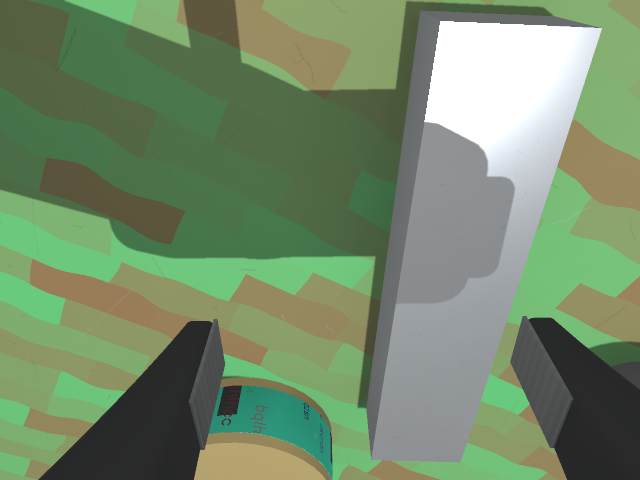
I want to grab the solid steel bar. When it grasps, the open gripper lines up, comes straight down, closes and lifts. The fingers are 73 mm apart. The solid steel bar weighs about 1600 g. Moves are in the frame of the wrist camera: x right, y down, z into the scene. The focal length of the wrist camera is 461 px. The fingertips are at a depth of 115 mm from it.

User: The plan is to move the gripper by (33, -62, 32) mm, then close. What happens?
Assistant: It swings in the fingers, since they grip too far from its center of mass.
